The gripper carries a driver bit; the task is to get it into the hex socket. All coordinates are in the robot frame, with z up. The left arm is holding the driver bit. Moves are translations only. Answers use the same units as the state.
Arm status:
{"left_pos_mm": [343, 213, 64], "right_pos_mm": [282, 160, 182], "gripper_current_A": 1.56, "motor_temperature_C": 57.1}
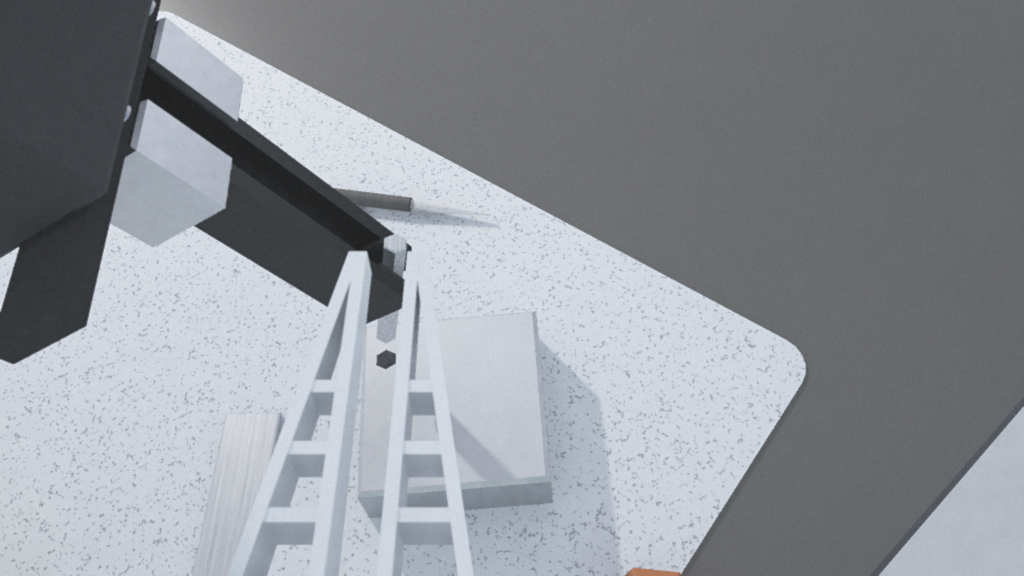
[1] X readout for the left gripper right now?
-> 343
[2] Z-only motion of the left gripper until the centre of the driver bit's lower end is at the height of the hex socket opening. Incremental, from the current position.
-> [0, 0, -17]
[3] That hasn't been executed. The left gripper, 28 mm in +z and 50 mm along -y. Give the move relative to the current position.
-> [0, -50, 28]
